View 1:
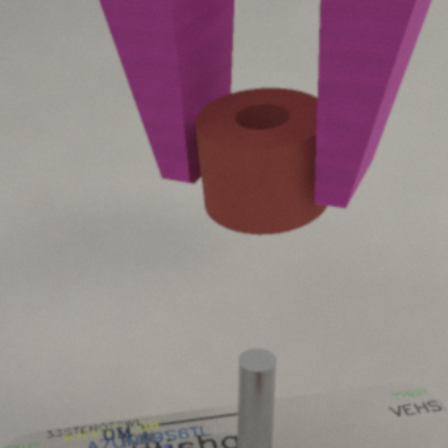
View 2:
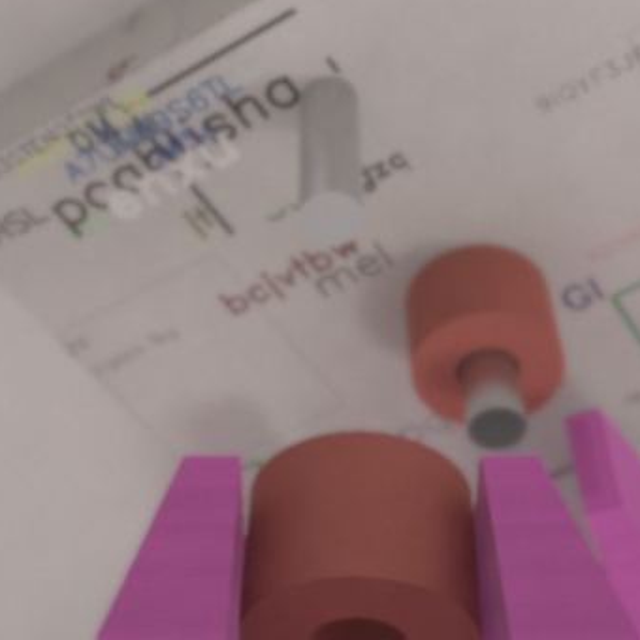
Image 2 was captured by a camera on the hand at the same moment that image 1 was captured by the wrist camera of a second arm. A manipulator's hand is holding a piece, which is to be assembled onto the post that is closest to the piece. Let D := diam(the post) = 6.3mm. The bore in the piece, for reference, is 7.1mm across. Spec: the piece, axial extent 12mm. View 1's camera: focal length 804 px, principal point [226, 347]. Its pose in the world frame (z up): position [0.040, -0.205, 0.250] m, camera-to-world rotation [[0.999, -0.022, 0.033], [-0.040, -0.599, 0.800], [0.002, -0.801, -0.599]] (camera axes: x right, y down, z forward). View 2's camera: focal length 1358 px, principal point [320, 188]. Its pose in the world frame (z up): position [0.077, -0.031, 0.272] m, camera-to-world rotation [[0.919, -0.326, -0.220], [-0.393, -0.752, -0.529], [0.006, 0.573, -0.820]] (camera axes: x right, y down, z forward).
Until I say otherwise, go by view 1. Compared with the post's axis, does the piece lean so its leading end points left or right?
right
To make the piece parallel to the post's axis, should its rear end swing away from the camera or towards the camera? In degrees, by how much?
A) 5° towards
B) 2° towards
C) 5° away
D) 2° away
C
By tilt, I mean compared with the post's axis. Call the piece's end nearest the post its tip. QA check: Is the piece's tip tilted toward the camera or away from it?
The tip is tilted 5° away from the camera.
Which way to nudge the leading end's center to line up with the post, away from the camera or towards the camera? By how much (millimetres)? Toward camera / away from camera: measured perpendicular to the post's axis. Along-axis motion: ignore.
4 mm away
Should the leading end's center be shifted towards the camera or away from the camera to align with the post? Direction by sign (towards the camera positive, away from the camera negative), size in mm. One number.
-4
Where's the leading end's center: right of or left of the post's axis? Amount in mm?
1 mm right
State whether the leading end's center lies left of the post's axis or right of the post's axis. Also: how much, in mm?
1 mm right
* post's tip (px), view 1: [257, 359]
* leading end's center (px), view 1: [266, 201]
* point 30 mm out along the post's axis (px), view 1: [262, 193]
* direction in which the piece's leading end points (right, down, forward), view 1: [0.08, 0.74, 0.66]
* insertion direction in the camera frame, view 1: [0.00, 0.80, 0.60]
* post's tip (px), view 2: [331, 219]
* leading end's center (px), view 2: [361, 498]
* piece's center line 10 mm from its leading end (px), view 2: [359, 614]
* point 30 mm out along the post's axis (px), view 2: [336, 453]
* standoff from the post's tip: 31 mm
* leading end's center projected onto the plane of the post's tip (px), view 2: [351, 253]
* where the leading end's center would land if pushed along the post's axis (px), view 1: [260, 376]
